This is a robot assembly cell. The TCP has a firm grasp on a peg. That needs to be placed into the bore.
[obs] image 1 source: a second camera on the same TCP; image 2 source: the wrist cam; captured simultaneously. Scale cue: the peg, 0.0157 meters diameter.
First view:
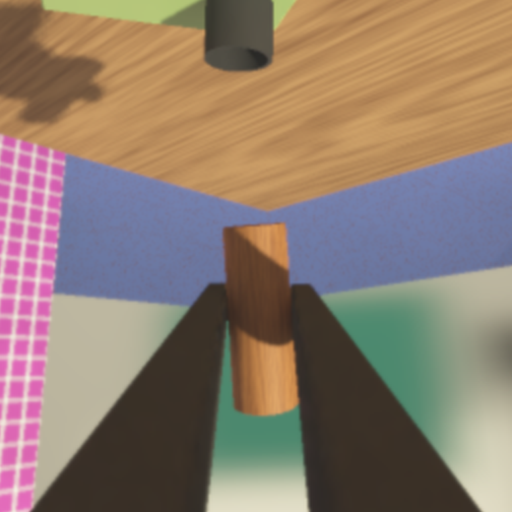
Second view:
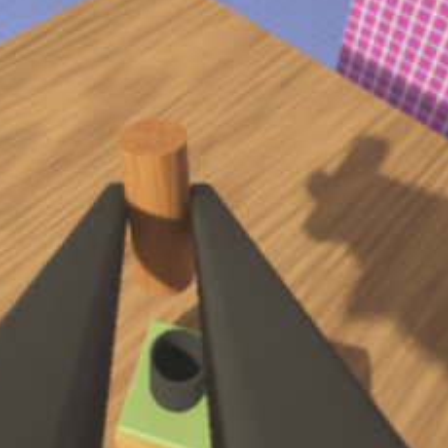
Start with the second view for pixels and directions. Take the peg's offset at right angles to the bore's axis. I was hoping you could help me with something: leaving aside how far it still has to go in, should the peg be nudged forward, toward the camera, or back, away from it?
back
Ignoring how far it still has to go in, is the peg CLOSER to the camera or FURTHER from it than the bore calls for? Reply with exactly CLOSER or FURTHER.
CLOSER
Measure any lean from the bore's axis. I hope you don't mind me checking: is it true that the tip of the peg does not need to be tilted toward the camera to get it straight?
Yes
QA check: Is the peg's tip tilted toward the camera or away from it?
The tip is tilted 8° toward the camera.
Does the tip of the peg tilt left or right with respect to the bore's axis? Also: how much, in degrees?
Right, 5°
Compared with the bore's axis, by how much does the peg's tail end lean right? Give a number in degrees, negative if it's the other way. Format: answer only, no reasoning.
-5
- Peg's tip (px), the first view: [253, 225]
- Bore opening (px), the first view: [238, 59]
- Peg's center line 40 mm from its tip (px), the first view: [264, 390]
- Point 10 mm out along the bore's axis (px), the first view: [237, 95]
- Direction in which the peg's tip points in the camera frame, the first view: [-0.07, -1.00, 0.07]
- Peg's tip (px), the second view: [165, 273]
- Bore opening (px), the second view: [178, 356]
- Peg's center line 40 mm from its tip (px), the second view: [153, 147]
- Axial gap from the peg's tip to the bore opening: 44 mm
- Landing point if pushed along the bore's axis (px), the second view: [163, 362]
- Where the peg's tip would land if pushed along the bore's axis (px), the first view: [256, 56]
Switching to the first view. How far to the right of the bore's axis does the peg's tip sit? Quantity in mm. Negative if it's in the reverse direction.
5
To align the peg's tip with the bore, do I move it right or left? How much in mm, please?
Left, 5 mm
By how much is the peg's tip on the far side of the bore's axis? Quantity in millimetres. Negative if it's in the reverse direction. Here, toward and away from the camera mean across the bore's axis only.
-2
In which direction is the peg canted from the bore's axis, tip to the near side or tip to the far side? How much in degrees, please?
Near side, 8°
